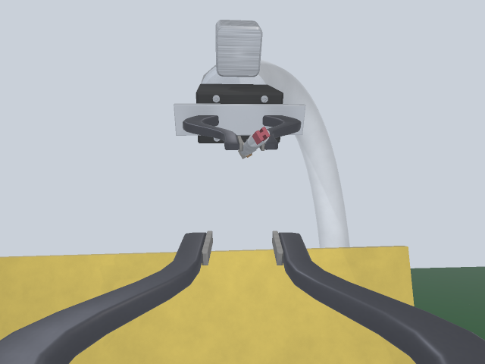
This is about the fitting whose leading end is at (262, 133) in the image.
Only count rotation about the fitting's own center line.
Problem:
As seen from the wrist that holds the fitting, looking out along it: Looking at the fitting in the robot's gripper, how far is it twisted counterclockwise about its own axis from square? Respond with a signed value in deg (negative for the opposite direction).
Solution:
-30
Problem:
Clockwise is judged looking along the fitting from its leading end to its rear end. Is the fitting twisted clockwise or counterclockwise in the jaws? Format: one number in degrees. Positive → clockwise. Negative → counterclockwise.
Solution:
-30
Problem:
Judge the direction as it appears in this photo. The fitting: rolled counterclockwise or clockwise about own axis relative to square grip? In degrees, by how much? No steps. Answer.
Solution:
Counterclockwise, 30°
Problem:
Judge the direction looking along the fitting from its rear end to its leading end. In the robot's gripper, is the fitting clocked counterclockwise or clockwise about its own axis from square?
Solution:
Clockwise
